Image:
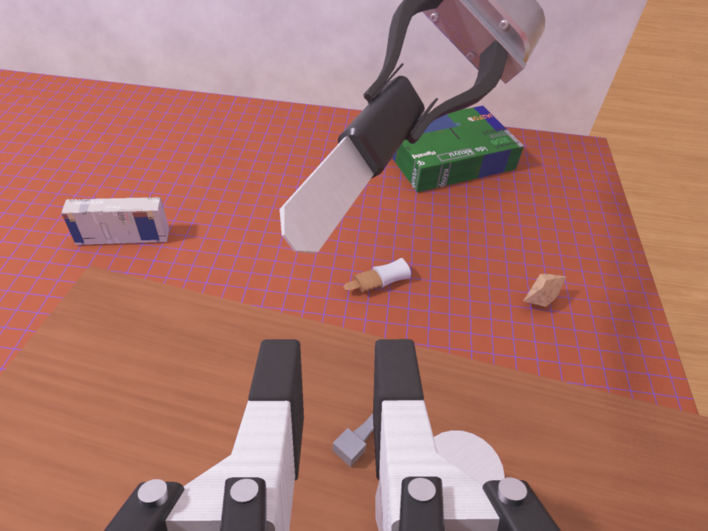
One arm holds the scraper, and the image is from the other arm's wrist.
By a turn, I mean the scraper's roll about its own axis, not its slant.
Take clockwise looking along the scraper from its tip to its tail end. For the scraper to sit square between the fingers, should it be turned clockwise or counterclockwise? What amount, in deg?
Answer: Counterclockwise, 14.1 degrees
